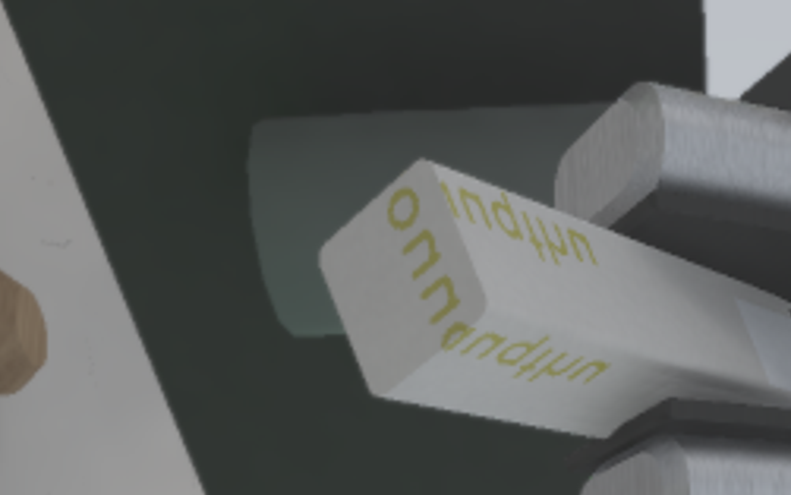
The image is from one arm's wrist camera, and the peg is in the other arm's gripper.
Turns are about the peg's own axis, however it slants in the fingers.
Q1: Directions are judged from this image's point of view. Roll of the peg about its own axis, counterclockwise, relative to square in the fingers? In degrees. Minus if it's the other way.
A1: 19
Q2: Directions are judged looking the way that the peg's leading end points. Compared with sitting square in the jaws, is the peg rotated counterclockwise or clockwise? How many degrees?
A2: 19° clockwise
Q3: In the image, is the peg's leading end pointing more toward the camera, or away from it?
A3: Toward
